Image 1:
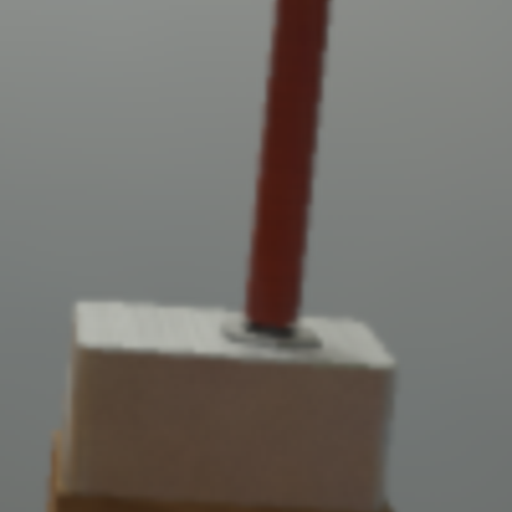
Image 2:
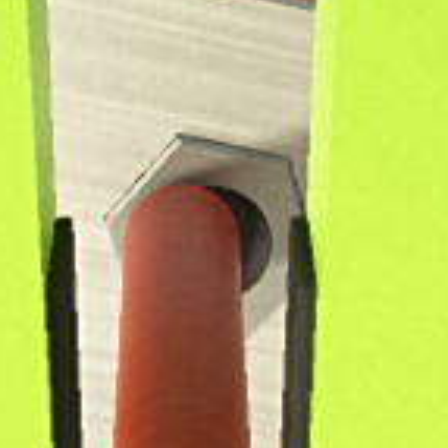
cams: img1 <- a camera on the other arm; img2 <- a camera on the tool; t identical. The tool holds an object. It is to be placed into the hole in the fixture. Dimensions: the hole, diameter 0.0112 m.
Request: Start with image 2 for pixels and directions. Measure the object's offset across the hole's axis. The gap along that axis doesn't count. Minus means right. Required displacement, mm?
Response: -3 mm
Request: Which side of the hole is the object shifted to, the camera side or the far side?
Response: The camera side, 1 mm.
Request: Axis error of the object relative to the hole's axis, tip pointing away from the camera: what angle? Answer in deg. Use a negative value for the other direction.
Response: 0
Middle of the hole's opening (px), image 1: (270, 330)
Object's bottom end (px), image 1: (271, 319)
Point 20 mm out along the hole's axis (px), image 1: (281, 223)
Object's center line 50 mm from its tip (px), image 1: (297, 56)
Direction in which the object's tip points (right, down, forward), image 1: [-0.10, 0.99, -0.01]
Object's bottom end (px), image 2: (181, 240)
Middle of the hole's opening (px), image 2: (212, 245)
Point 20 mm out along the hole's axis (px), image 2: (215, 343)
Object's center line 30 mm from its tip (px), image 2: (181, 395)
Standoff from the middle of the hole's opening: 1 mm
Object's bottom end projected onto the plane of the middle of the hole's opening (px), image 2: (181, 235)
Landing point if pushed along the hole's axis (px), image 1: (270, 326)
